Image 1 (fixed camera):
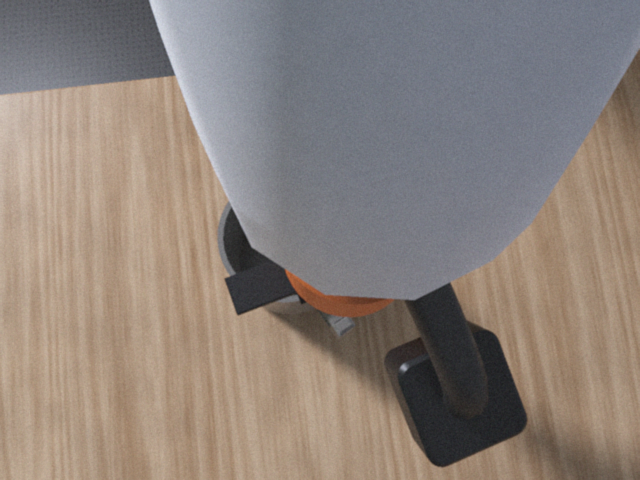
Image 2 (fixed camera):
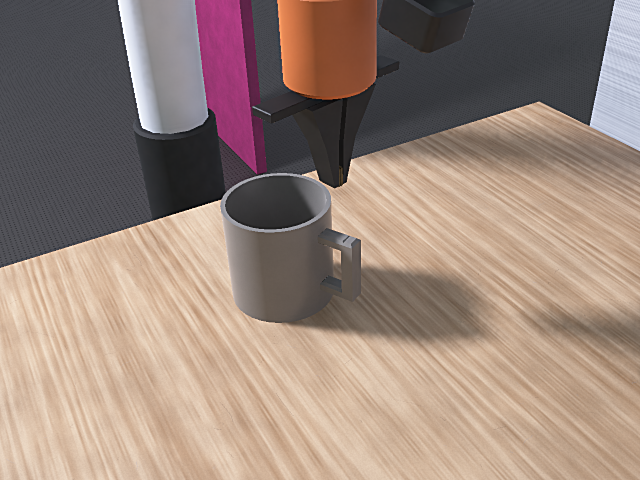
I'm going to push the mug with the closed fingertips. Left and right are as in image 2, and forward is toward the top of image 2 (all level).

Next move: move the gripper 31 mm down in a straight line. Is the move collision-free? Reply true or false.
false
